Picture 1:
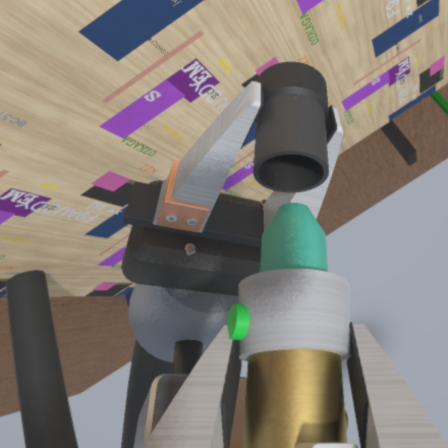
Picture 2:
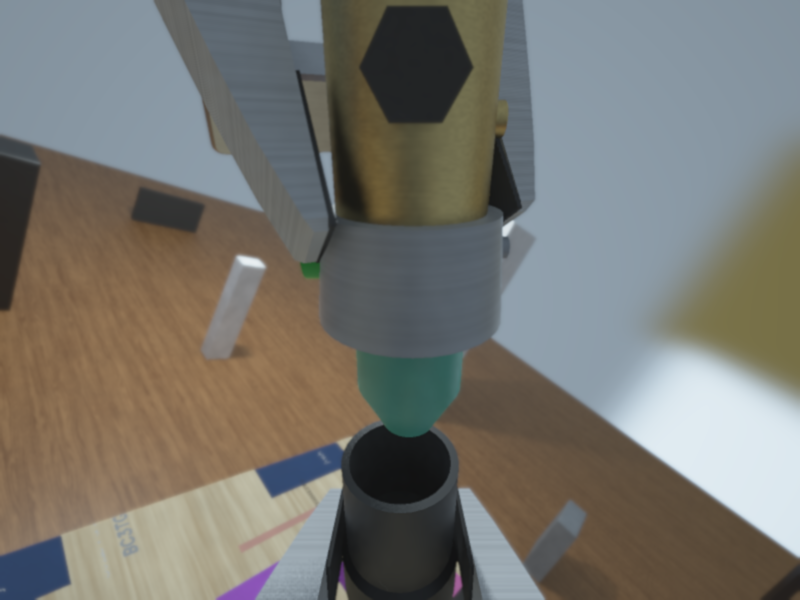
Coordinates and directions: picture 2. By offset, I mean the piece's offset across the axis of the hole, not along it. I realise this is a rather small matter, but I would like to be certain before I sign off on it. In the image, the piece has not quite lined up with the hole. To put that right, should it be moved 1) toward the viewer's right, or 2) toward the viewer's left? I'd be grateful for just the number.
2
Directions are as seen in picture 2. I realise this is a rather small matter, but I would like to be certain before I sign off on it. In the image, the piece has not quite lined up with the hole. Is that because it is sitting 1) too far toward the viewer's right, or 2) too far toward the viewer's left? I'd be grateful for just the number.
1
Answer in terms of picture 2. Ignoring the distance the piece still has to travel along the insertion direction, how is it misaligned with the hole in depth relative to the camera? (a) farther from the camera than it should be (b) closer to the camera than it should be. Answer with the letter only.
b
